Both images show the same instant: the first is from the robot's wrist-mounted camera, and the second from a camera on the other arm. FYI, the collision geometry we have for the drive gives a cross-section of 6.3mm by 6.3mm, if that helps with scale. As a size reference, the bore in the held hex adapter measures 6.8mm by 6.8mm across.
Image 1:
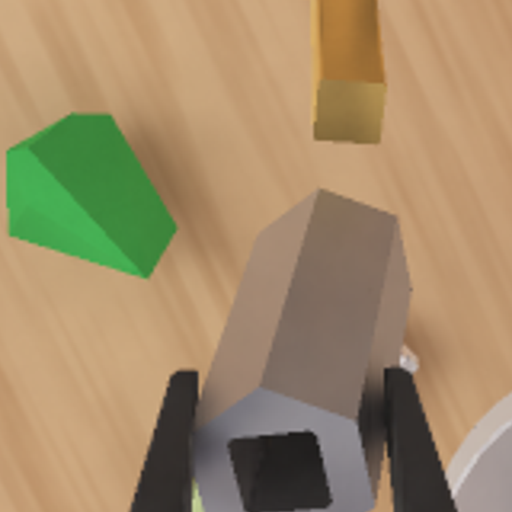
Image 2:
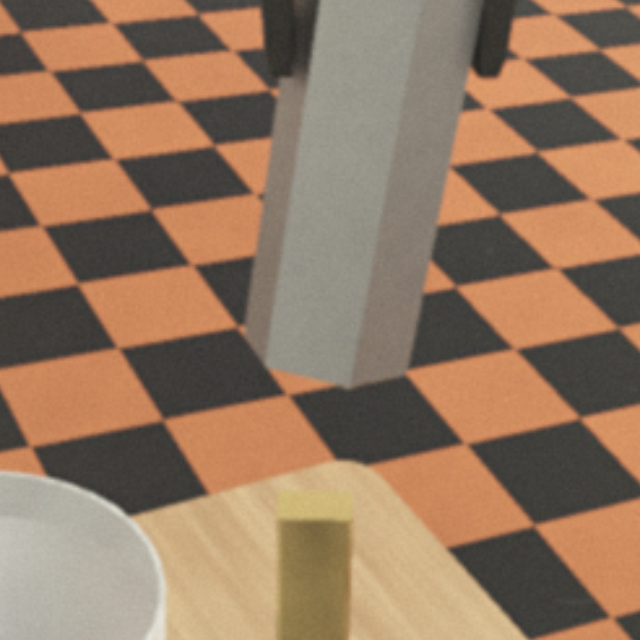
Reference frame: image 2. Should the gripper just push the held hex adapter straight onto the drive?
Not yet. Tilt the held hex adapter's rear end 8 degrees to the left and 3 degrees further from the camera, pivoting on its leading end. Turn it 17 degrees clockwise, as seen from its rear end. Shift the held hex adapter 10 mm nearer to the camera. Then guide it straight on.
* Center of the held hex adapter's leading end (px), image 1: (335, 259)
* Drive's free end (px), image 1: (349, 112)
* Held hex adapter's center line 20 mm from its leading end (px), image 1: (306, 372)
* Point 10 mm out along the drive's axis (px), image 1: (352, 162)
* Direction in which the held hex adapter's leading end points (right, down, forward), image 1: [0.11, -0.42, 0.90]
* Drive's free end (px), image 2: (315, 504)
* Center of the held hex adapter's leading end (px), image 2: (324, 356)
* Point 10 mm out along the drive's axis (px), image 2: (317, 391)
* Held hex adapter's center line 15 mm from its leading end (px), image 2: (354, 184)
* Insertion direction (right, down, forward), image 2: [-0.02, 0.87, 0.49]
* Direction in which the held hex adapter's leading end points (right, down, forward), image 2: [-0.16, 0.84, 0.52]
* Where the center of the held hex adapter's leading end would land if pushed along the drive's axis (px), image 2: (321, 461)
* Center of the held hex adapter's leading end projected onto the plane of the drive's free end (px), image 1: (333, 207)
